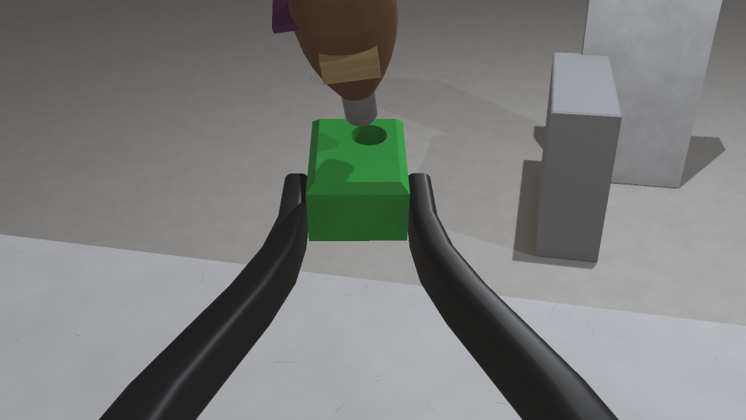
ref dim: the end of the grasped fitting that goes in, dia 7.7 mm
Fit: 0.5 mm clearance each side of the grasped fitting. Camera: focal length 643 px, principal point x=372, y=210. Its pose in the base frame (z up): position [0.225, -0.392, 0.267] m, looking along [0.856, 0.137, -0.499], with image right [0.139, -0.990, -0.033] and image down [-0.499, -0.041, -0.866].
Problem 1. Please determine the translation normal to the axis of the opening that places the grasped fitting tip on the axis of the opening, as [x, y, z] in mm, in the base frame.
[0.2, -1.8, -0.1]
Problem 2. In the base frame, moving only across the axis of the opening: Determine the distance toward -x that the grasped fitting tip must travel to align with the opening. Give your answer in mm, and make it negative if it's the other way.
-0.2
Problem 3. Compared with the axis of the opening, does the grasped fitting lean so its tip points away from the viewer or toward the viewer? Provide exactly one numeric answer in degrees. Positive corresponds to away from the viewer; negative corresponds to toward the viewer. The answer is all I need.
13
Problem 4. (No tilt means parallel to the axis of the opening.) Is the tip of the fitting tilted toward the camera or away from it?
away
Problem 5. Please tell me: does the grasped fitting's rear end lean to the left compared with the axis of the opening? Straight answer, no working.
Yes
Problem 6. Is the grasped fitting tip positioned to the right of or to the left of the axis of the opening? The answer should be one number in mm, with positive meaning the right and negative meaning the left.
-1.8
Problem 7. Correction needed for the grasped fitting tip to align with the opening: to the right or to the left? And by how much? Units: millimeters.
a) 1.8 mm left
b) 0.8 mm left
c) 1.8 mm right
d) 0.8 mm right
c
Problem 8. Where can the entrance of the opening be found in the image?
x=369, y=134
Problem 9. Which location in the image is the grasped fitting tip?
x=361, y=115
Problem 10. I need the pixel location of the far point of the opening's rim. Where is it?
x=369, y=124
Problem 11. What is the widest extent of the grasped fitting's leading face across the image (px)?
32 px
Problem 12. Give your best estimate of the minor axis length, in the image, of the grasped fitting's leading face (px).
23 px
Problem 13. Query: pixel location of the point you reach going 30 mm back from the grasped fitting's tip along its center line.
x=343, y=9
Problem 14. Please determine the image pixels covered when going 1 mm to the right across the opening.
4.1
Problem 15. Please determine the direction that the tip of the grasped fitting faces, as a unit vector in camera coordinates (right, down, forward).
[0.10, 0.59, 0.80]
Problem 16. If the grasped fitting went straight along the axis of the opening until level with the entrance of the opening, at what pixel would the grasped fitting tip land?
x=361, y=134
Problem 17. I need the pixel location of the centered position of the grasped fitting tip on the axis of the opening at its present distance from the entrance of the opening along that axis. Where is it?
x=369, y=115
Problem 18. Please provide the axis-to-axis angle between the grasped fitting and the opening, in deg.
15 degrees
